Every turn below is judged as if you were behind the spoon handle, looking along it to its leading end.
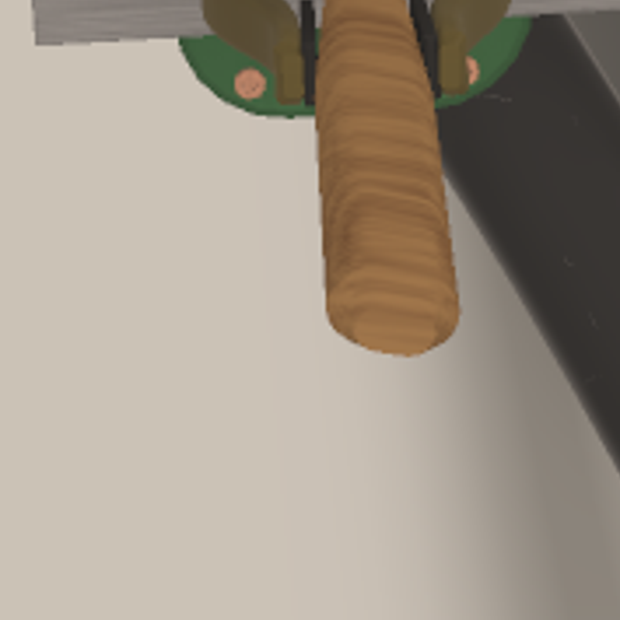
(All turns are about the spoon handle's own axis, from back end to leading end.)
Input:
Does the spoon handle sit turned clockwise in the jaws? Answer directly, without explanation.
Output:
No

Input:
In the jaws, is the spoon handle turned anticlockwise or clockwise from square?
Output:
Anticlockwise
